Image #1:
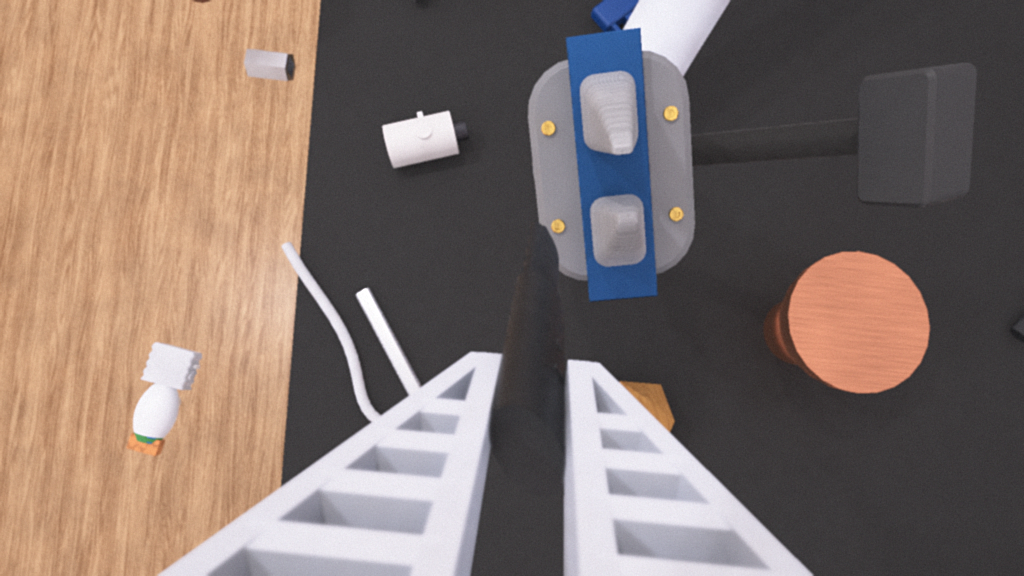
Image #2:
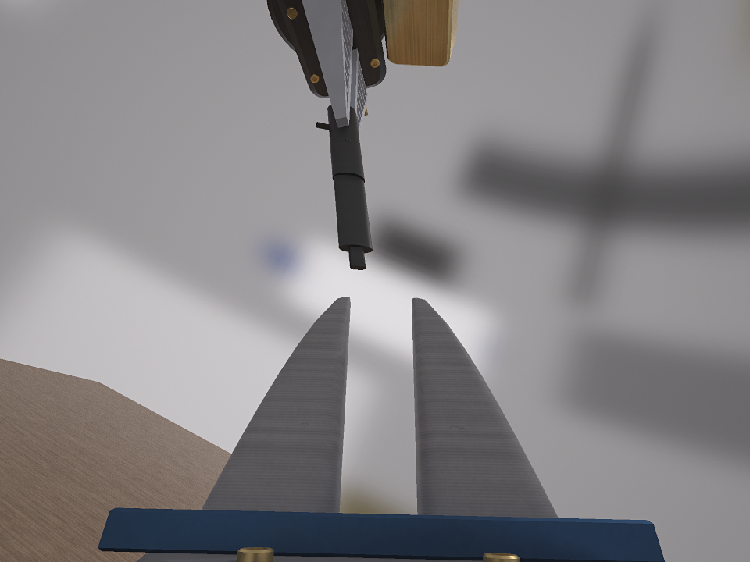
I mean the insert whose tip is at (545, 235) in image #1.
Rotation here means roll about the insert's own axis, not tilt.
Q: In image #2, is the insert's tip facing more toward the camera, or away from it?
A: Toward
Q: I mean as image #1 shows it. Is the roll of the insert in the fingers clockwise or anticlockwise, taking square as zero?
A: Anticlockwise
